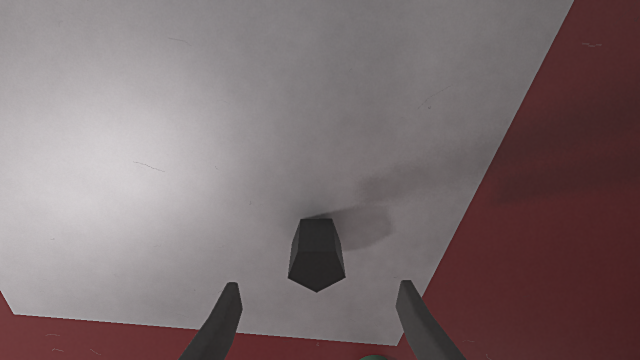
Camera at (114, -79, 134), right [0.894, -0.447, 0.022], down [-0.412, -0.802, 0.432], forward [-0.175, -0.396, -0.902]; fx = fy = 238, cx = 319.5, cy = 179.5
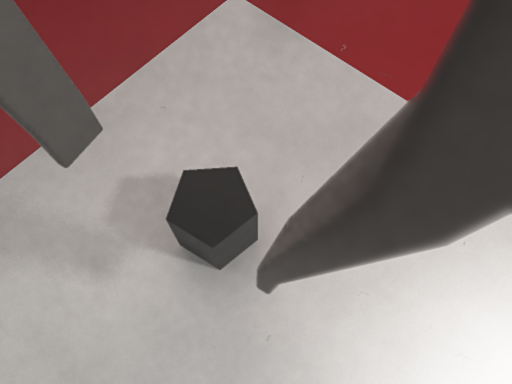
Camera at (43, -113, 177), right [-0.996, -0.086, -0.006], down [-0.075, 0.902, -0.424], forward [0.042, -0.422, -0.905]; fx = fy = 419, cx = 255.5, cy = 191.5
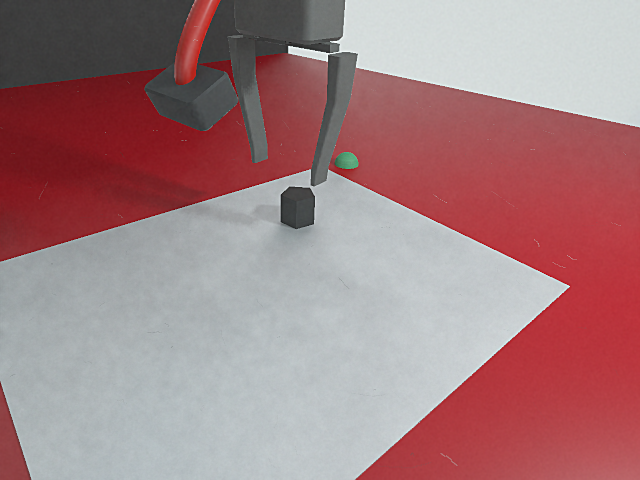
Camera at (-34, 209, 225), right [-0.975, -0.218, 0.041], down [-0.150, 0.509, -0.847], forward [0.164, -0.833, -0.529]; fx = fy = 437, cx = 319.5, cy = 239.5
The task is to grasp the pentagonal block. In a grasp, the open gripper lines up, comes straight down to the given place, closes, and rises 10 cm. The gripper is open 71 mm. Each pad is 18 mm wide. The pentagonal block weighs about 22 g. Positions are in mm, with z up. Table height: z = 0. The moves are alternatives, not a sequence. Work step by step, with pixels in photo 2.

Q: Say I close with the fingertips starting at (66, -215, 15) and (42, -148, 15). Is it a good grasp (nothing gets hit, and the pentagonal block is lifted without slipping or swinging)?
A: Open fingertips: (227, 138) and (269, 289)
Their height above the table: 15 mm
Way in: clear.
The fingers overlap it by 16 mm from their tips.
Width at the pads: 26 mm
Once gripped, the pads press on it about 20° from head-on.
Weight: about 22 g
Center of mass: (215, 217), 11 mm horizontally from the middle of where it's gripped
The pads can hold that.
Answer: Yes.

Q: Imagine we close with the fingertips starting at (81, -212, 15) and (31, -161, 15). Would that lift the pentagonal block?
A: Open fingertips: (194, 141) and (297, 259)
Their height above the table: 15 mm
Way in: clear.
The fingers overlap it by 17 mm from their tips.
Width at the pads: 27 mm
Once gripped, the pads press on it about 20° from head-on.
Weight: about 22 g
Center of mass: (215, 217), 12 mm horizontally from the middle of where it's gripped
The pads can hold that.
Answer: Yes

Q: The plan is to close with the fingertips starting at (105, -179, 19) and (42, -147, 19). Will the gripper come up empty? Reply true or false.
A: Open fingertips: (122, 198) and (268, 289)
Their height above the table: 19 mm
Way in: clear.
The fingers overlap it by 12 mm from their tips.
Width at the pads: 26 mm
Once gripped, the pads press on it about 20° from head-on.
Weight: about 22 g
Center of mass: (215, 217), 11 mm horizontally from the middle of where it's gripped
The pads can hold that.
Answer: false
